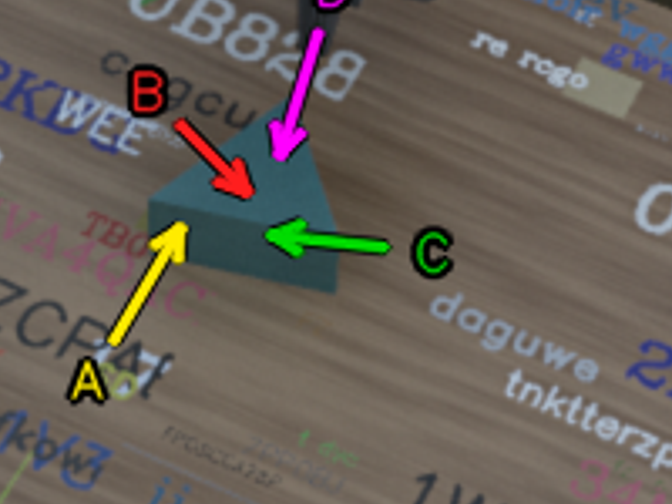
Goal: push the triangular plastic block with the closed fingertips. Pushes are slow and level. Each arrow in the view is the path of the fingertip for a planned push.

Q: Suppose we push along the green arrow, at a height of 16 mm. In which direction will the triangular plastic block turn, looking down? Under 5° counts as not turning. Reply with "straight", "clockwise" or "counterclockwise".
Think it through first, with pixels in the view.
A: The push goes from [384, 247] to [272, 235].
In the view, it goes mostly left.
The center of mass is at [259, 205].
The push's line passes below the center of mass.
Pushing left, below the center of mass, turns it clockwise.
Answer: clockwise
